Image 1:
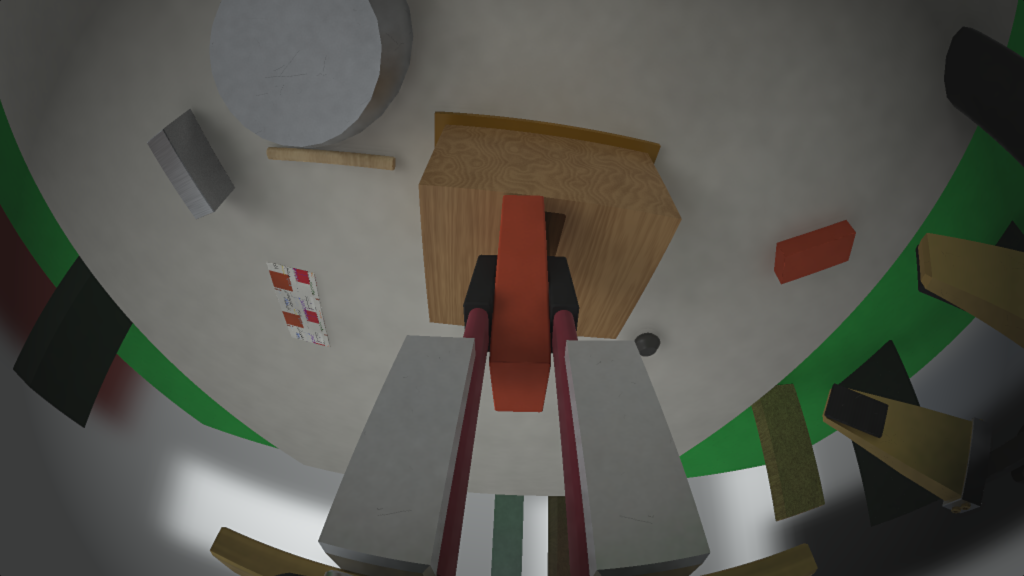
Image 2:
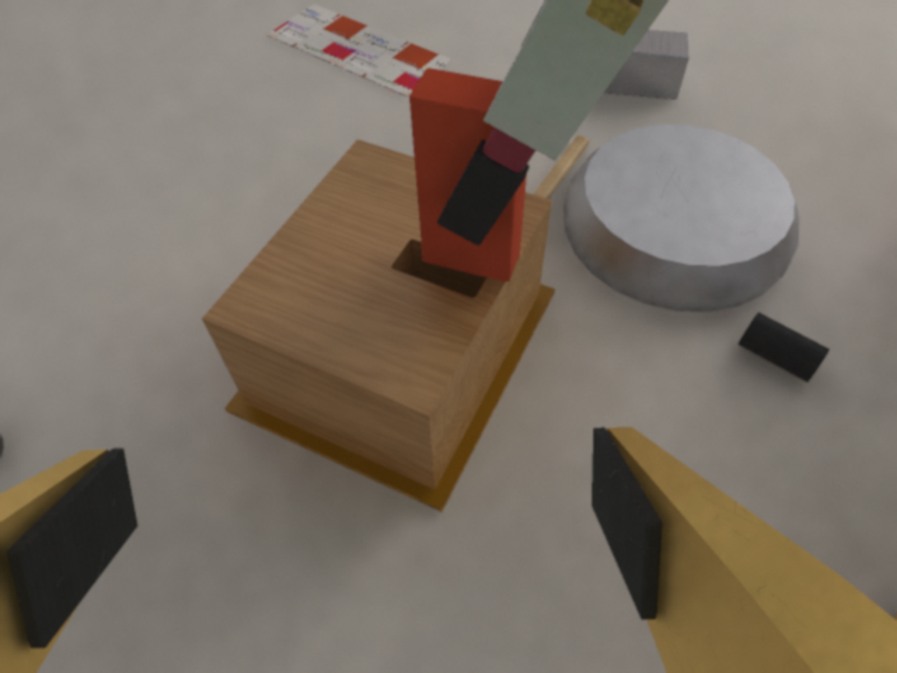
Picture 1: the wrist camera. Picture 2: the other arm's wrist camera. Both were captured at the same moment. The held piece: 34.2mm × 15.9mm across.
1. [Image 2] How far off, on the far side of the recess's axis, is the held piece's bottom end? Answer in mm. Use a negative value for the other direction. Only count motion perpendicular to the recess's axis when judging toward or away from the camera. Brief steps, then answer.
Image 2: tip at (471, 257), recess at (441, 267)
Image 1: tip at (522, 228), recess at (539, 243)
Let g be the gap along the axis, d the offset away from image 2's camera, and s the offset to the right in image 2
s ≈ 11.4 mm
In image 2 it looks 3.5 mm out along the axis: 0.66 g + 0.75 d - 0.02 s = 3.5
In image 1 it looks -6.6 mm across the axis (right is positive): -0.96 d - 0.27 s = -6.6
Solving: g = 1.5 mm, d = 3.7 mm
Answer: +3.7
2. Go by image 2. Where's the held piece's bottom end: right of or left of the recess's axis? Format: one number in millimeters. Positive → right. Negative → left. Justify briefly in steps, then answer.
Tip at (471, 257), recess at (441, 267)
Gap along the axis ≈ 1.5 mm
Pushed straight in, it lands at (471, 259)
Its miss has a component of 29.9 px right
Scale that way ≈ 2.63 px/mm
Offset = 29.9 / 2.63 = 11.4 mm
Answer: +11.4
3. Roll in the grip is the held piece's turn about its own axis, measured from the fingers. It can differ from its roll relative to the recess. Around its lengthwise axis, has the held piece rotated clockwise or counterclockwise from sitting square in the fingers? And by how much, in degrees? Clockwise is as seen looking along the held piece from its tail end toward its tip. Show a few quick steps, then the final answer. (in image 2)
Across its tip, its midline runs from (429, 247) to (514, 267)
Square in the fingers, that would run from (429, 247) to (514, 267)
So it's rolled about 0°
Answer: 0°
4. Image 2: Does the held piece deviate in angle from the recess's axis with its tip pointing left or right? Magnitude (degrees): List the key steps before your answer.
Tip at (471, 257)
50 mm back along its center line: (471, 151)
If it were straight, that would be at (473, 151)
The difference has a component of 1.4 px left
At about 3.12 px/mm, that's 1.4 / 3.12 = 0.4 mm
Its tail end leans asin(0.4 / 50) = 0° that way
Answer: 0°
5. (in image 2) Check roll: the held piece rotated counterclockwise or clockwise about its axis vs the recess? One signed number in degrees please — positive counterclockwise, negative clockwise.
+7
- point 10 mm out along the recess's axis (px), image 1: (539, 259)
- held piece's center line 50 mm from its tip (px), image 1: (520, 328)
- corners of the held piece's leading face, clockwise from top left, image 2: (436, 232), (520, 252), (508, 283), (421, 261)
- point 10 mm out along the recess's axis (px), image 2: (440, 249)
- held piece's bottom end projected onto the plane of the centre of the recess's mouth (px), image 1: (522, 226)
